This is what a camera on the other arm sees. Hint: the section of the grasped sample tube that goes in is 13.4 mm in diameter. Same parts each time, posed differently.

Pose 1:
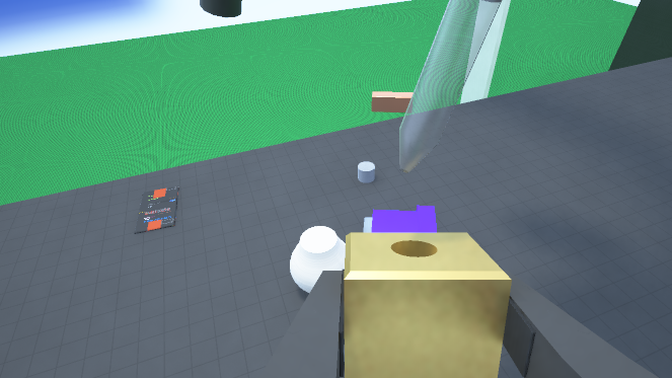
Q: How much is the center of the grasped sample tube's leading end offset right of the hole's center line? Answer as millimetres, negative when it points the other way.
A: -4.6
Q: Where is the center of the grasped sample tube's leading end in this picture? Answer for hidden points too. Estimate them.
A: (404, 170)

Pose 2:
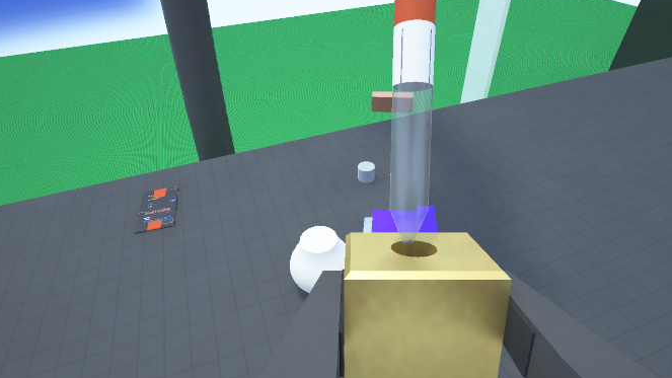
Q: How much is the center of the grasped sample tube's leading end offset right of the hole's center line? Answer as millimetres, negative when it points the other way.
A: -2.3
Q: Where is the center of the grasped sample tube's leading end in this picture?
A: (407, 243)
